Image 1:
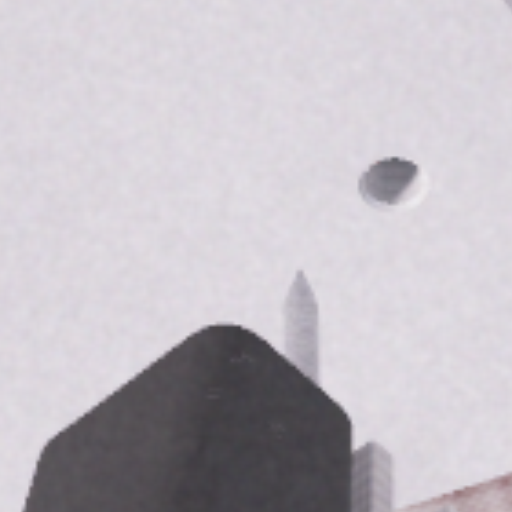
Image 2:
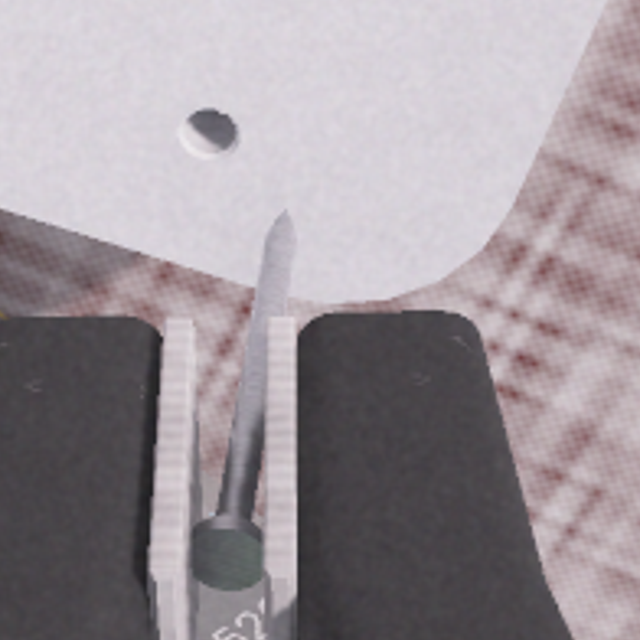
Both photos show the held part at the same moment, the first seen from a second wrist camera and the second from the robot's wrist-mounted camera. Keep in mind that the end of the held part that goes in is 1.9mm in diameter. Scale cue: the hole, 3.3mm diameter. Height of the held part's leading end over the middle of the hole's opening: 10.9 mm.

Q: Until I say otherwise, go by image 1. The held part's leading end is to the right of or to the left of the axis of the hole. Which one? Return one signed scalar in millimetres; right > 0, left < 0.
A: -5.3

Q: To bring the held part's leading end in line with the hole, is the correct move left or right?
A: right
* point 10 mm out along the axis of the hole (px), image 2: (190, 223)
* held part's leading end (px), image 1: (299, 270)
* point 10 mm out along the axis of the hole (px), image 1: (400, 302)
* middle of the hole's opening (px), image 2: (209, 134)
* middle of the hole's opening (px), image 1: (394, 184)

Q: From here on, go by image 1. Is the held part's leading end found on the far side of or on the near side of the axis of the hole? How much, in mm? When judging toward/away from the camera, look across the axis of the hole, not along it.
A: near side, 3.3 mm

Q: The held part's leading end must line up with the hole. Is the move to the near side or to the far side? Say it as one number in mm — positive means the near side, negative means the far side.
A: -3.3
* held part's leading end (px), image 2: (286, 210)
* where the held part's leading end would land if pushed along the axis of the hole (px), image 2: (301, 113)
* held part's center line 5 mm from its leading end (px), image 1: (301, 335)
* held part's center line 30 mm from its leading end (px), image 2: (227, 552)
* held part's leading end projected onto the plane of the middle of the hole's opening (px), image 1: (297, 141)
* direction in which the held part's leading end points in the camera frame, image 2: [0.07, -0.55, 0.83]
